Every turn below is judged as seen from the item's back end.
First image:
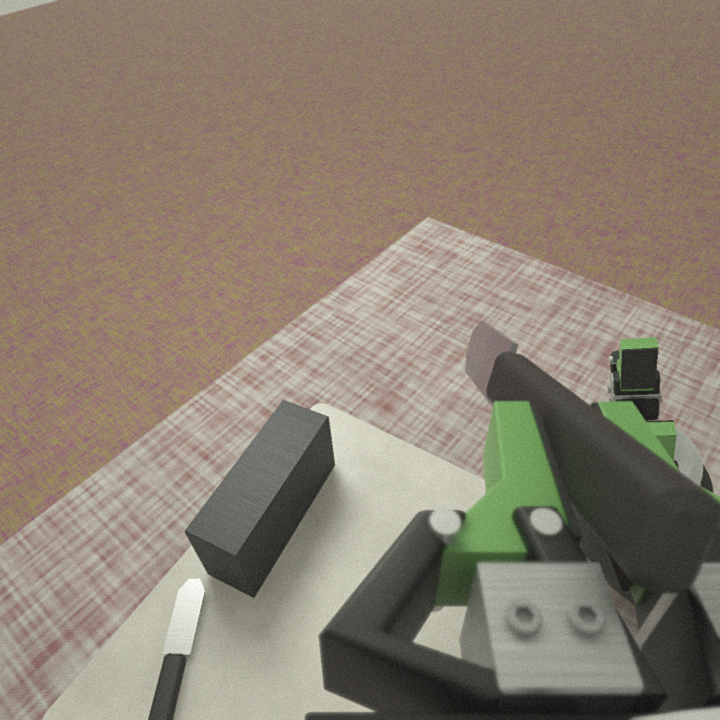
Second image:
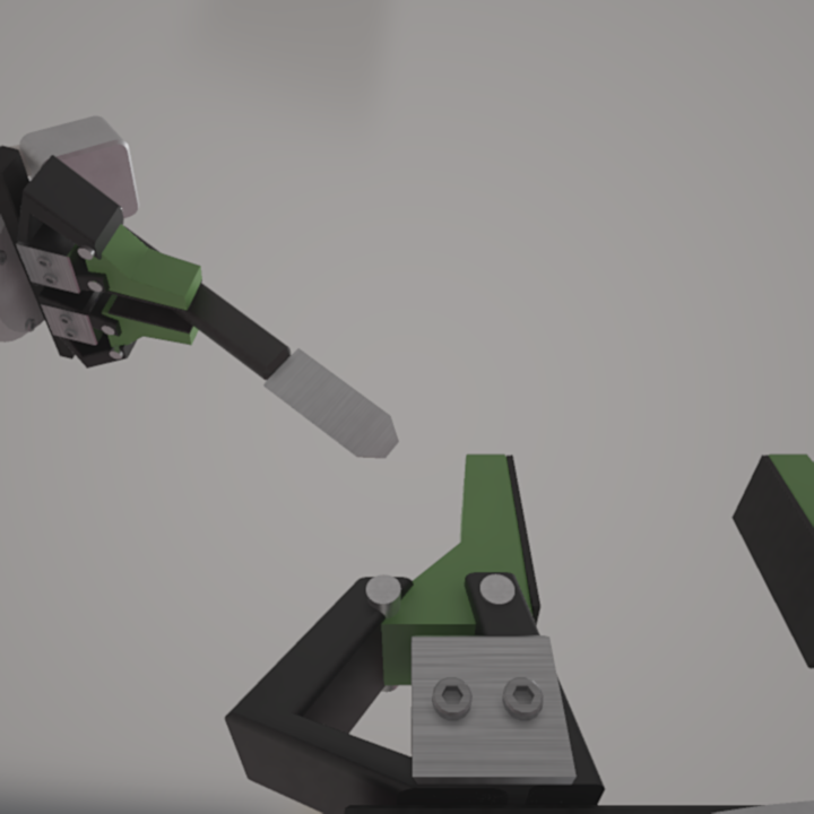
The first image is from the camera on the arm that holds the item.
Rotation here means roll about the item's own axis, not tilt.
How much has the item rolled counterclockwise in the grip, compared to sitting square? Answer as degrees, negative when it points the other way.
-14
